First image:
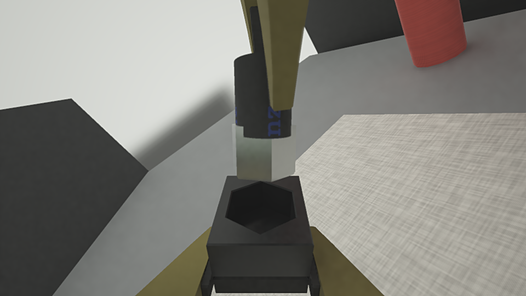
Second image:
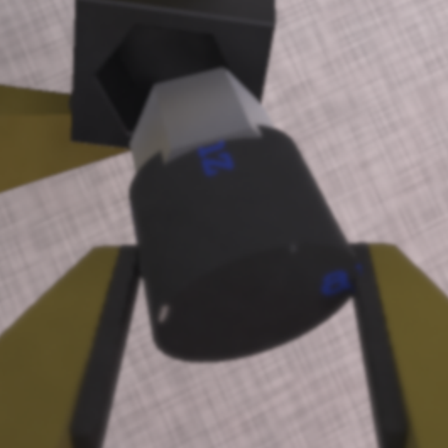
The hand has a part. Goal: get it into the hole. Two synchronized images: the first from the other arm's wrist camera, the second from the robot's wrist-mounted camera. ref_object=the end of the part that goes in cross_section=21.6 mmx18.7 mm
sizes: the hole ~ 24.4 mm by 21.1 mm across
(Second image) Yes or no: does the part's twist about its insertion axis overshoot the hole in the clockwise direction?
No
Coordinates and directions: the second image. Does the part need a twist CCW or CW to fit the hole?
It needs a 14.8° twist CW.
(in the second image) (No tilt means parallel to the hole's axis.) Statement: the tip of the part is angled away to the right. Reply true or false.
false
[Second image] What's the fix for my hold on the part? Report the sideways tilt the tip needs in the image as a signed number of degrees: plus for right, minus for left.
17.3°
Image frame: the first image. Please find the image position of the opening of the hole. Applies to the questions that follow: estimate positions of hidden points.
(261, 203)
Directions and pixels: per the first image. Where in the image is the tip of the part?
(263, 172)
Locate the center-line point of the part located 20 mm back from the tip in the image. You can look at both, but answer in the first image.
(262, 111)
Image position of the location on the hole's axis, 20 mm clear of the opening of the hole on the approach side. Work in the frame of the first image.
(260, 149)
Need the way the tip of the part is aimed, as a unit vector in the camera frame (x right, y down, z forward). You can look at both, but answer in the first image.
[0.00, 0.98, 0.19]
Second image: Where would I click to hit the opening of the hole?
(168, 86)
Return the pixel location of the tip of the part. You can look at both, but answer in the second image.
(197, 122)
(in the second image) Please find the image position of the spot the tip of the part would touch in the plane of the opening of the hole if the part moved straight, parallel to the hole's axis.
(202, 93)
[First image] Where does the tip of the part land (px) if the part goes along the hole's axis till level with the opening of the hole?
(263, 191)
